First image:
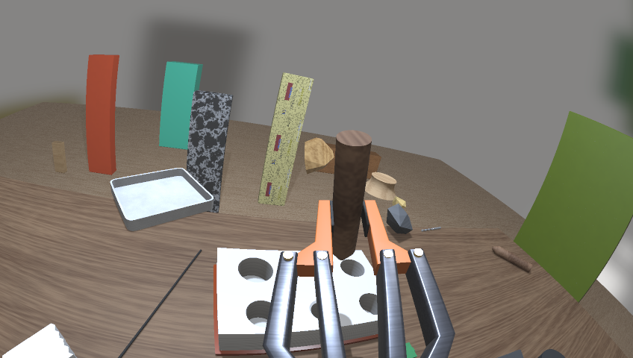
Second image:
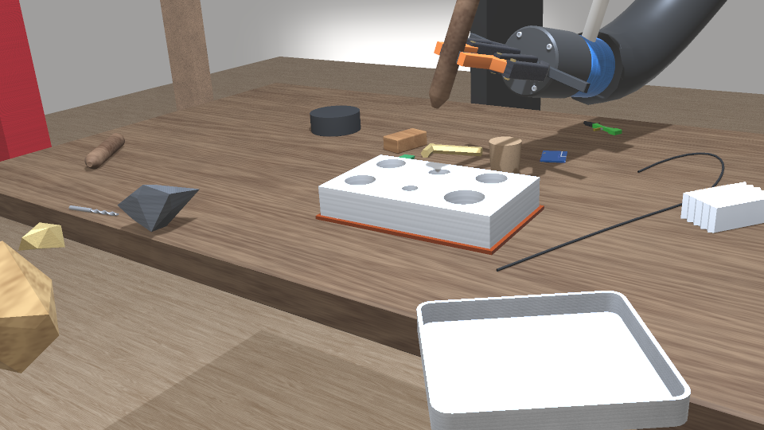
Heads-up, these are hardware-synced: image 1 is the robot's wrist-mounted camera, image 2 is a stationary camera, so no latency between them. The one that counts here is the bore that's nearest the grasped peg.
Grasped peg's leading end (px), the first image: (341, 256)
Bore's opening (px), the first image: (322, 309)
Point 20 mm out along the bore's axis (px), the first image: (329, 294)
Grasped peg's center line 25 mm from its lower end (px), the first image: (344, 232)
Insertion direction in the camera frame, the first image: [-0.24, 0.89, 0.38]
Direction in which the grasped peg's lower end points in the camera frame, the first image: [-0.01, 0.81, 0.58]
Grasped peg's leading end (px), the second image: (435, 107)
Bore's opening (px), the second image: (439, 170)
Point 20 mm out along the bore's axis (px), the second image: (438, 147)
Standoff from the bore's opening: 55.3 mm
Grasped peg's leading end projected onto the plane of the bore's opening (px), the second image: (436, 171)
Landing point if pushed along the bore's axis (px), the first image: (321, 306)
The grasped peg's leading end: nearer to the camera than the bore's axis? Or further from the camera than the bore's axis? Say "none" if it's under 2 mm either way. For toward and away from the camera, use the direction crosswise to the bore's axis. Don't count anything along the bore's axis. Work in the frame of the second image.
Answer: Nearer
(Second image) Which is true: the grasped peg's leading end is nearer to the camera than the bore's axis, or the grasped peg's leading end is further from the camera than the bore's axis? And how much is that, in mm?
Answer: Nearer, 3.3 mm
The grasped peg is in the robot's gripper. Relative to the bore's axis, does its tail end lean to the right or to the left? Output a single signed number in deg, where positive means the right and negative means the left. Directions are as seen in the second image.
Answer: 18
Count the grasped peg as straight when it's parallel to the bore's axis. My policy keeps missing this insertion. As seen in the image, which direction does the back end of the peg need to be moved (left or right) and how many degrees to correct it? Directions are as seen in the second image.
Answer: Left, 18 degrees
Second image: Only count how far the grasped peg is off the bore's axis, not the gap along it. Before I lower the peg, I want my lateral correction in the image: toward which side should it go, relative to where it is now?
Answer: The right.
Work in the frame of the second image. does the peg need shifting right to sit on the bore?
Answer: yes
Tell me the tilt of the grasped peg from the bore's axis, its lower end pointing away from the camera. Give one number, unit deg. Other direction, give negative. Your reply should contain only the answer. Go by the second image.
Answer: 1
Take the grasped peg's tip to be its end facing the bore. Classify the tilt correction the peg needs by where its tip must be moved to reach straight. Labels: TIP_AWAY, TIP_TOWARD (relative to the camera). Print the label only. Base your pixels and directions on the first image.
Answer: TIP_TOWARD
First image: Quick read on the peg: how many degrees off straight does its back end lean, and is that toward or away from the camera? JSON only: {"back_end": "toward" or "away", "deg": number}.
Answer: {"back_end": "toward", "deg": 16}
